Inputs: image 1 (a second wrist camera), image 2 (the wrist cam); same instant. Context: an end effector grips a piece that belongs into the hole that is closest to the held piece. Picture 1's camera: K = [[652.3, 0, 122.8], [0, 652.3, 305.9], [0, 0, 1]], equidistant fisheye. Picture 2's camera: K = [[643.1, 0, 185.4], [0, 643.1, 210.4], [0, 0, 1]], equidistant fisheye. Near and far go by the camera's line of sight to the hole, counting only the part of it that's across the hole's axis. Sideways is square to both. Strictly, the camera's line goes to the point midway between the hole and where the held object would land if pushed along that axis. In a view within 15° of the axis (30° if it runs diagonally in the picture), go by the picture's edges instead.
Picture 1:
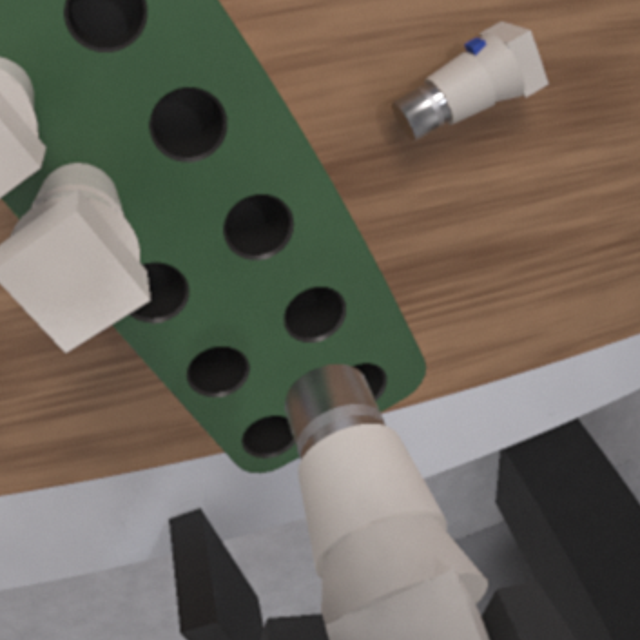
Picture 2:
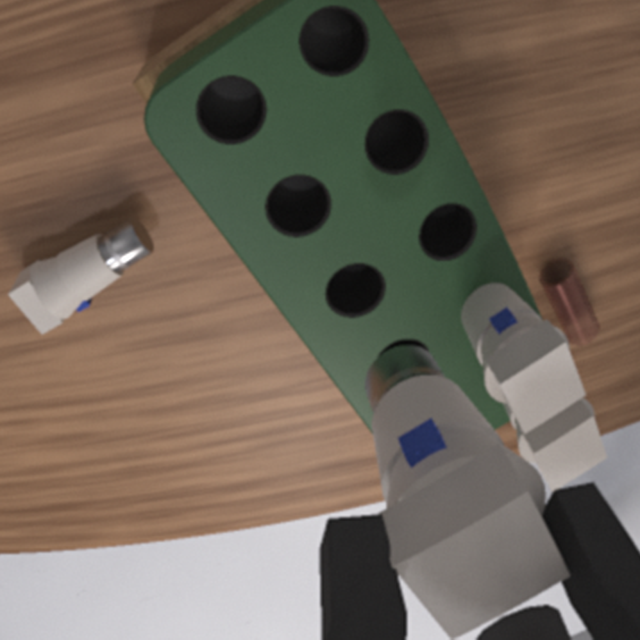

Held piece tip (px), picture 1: [324, 393]
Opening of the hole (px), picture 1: [258, 227]
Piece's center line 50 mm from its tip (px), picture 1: [400, 604]
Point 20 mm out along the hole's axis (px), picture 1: [275, 260]
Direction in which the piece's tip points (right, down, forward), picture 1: [-0.07, -0.63, 0.78]
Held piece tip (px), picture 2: [401, 378]
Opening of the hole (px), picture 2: [355, 291]
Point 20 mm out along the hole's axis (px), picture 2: [369, 322]
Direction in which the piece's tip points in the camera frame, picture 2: [0.07, -0.25, 0.97]
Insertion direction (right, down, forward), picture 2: [0.03, -0.37, 0.93]
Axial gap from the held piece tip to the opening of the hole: 61.8 mm
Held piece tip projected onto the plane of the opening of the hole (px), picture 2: [351, 263]
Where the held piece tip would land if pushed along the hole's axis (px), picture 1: [264, 259]
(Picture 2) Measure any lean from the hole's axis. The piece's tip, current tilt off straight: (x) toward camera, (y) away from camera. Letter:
y
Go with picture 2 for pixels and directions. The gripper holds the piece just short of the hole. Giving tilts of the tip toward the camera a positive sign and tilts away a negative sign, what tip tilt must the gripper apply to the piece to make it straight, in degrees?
+8°
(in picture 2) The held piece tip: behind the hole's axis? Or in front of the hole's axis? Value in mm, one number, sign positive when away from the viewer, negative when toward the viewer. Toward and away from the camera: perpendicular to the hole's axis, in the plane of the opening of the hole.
-10.3
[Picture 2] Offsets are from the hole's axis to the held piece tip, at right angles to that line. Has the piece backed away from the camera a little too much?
No
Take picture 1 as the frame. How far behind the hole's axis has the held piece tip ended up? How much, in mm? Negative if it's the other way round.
+10.2
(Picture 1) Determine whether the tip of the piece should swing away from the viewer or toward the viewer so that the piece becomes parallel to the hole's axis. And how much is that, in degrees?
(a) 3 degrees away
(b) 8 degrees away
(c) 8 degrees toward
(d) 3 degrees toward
b
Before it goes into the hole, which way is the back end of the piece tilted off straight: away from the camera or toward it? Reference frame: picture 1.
The back end is tilted 8° away from the camera.
